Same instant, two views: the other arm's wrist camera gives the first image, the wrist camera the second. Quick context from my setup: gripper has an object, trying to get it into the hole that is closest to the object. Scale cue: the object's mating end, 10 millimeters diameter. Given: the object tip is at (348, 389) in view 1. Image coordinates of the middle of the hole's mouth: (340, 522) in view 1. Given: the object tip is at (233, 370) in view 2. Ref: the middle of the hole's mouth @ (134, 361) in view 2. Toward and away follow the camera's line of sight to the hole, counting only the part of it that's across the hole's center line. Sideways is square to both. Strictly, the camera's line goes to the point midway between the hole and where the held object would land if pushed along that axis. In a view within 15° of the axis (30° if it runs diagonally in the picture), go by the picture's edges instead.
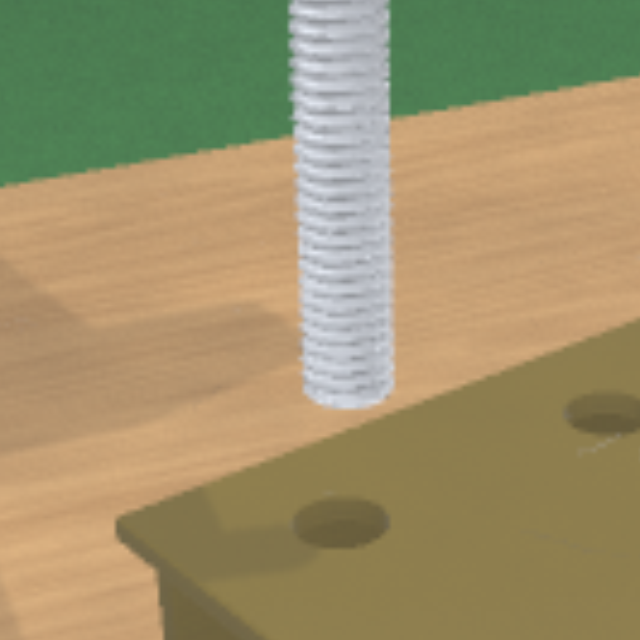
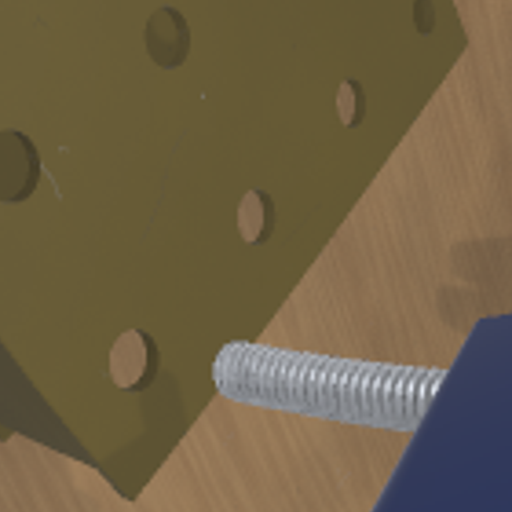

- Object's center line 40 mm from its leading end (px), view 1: (339, 24)
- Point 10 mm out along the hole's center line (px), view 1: (336, 445)
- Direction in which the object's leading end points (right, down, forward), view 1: [-0.01, 0.85, 0.53]
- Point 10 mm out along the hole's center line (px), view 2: (176, 373)
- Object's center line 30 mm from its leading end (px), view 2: (398, 397)
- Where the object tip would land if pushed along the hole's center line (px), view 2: (149, 348)
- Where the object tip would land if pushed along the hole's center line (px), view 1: (355, 539)
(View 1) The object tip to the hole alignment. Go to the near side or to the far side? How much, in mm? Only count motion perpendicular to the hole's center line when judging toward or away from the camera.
Far side, 3.7 mm
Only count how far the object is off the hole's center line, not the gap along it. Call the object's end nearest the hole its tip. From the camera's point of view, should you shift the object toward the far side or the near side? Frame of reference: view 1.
The far side
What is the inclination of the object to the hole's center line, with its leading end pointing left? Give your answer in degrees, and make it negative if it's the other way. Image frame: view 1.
1.1
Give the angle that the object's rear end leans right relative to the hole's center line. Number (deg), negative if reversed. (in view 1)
1.1
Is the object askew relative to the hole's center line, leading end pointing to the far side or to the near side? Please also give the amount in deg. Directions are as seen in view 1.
0.0°
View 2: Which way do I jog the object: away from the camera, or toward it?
toward
